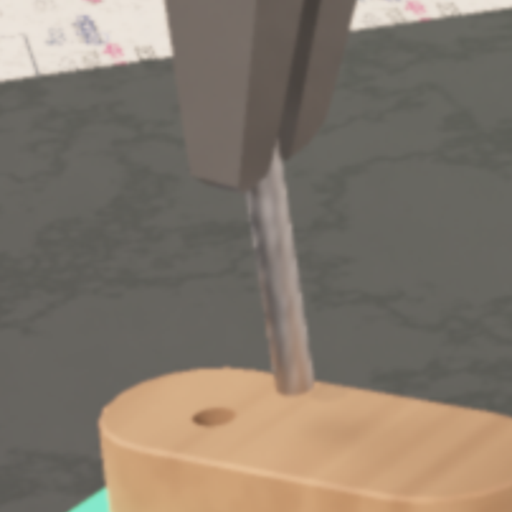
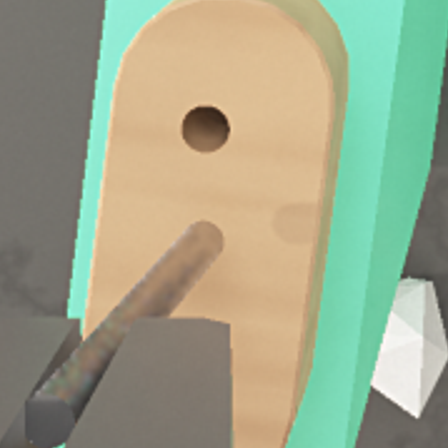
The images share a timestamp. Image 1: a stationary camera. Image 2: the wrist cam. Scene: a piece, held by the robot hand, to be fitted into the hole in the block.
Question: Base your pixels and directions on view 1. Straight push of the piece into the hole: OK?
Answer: No. Tilt the piece's rear end 2.5° right and 3.3° to the far side, pivoting on its tip. Shift the piece 8.8 mm left and 4.3 mm to the far side. Then guide it straight in.
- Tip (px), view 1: [295, 387]
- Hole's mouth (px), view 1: [214, 416]
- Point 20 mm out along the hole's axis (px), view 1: [194, 239]
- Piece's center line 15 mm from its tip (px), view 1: [275, 256]
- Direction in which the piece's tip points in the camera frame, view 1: [0.14, 0.92, 0.37]
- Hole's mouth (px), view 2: [205, 129]
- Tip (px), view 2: [203, 241]
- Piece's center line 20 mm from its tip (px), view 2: [138, 316]
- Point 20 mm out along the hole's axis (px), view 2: [158, 190]
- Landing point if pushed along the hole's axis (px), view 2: [212, 227]
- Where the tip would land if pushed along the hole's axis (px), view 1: [299, 424]
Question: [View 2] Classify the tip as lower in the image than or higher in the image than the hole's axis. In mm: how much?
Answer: 9.8 mm lower
